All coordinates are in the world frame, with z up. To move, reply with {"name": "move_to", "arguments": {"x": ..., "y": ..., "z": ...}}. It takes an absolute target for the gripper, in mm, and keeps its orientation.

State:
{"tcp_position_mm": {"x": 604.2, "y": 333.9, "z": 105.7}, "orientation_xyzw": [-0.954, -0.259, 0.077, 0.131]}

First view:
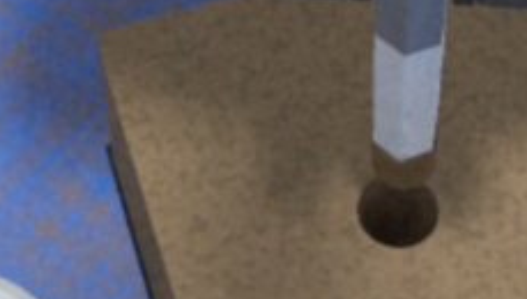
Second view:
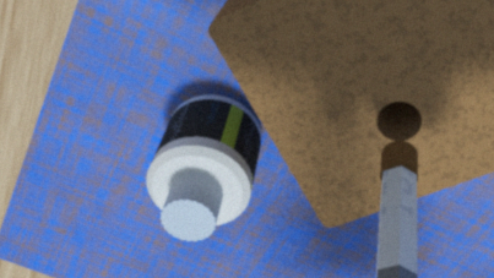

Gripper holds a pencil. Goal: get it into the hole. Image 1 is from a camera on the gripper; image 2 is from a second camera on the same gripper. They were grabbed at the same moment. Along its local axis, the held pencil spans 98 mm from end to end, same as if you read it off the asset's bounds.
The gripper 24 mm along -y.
{"name": "move_to", "arguments": {"x": 604.2, "y": 309.9, "z": 105.7}}
